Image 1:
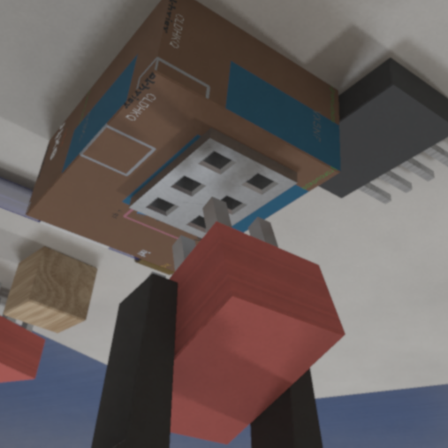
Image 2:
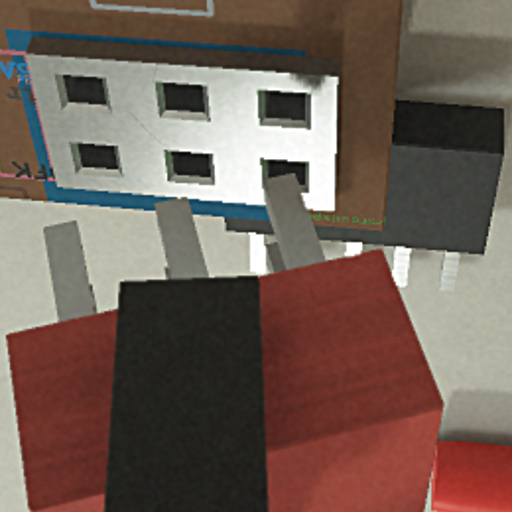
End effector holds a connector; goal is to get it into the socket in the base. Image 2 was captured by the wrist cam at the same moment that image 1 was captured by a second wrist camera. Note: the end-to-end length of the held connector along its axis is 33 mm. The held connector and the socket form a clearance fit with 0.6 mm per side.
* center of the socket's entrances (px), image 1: (209, 195)
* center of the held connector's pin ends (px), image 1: (206, 252)
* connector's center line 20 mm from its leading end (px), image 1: (219, 322)
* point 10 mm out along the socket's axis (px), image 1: (204, 232)
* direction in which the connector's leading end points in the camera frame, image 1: [-0.17, -0.60, 0.78]
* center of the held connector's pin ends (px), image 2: (176, 242)
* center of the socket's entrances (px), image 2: (186, 136)
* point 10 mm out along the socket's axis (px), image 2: (171, 200)
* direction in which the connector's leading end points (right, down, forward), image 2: [-0.25, -0.72, 0.65]
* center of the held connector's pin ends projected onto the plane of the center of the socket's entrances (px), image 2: (199, 137)
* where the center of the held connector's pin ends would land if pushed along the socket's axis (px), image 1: (213, 193)
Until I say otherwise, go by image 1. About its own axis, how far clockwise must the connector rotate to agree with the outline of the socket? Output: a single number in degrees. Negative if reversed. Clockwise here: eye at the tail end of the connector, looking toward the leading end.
0
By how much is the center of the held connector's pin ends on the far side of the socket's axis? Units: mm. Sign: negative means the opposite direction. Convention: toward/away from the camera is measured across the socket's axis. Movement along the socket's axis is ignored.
-1.4
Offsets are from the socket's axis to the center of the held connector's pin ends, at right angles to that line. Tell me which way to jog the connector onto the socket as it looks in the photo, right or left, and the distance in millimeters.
Left, 0.9 millimeters
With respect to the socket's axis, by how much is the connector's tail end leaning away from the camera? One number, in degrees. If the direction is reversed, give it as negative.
-19
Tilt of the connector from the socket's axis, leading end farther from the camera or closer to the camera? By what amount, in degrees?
19° farther
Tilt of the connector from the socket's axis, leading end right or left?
left
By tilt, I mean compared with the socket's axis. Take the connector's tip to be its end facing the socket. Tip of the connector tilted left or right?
Left
